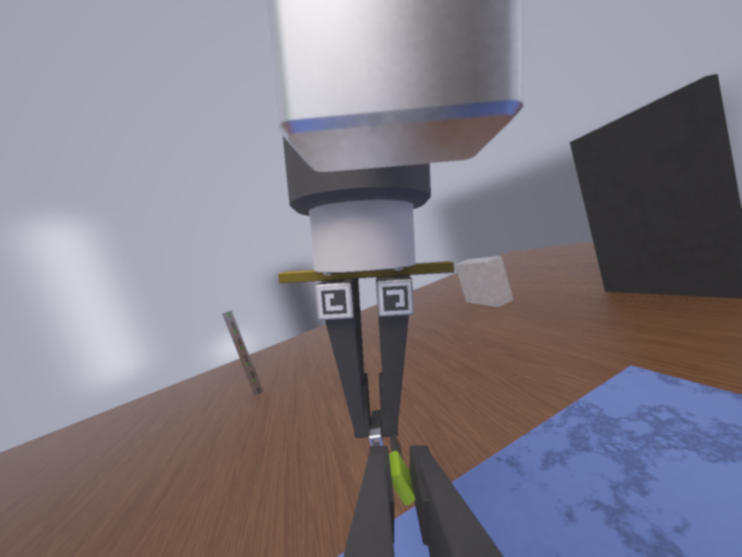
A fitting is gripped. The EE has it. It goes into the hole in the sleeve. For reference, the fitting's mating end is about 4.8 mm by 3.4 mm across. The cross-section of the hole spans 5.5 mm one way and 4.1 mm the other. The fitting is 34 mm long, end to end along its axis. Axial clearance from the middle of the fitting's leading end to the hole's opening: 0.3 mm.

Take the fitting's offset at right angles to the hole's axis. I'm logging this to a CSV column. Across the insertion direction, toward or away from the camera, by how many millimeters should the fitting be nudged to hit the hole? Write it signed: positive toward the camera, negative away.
-2.7
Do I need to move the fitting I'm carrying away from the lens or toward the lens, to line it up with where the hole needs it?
I need to move it away from the lens.
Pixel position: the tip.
[394, 439]
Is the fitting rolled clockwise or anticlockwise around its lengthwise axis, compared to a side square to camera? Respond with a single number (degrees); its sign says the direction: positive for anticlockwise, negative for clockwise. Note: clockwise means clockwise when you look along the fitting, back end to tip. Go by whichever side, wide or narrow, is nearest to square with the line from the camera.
+22.6
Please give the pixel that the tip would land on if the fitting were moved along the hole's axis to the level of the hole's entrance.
[394, 439]
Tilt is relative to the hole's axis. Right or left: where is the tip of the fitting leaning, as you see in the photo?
left
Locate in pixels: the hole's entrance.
[376, 443]
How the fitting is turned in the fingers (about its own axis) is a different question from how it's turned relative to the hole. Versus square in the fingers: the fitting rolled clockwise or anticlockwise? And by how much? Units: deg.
31.4° anticlockwise
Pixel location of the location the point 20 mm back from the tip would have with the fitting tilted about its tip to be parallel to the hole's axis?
[396, 466]
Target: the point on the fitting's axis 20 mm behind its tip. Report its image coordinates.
[399, 465]
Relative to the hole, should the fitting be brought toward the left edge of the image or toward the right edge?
It should be brought toward the left edge.
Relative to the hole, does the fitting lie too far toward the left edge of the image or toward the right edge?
It lies too far toward the right edge.
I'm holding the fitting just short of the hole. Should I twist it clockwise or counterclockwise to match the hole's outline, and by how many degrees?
Clockwise, 20.6 degrees.
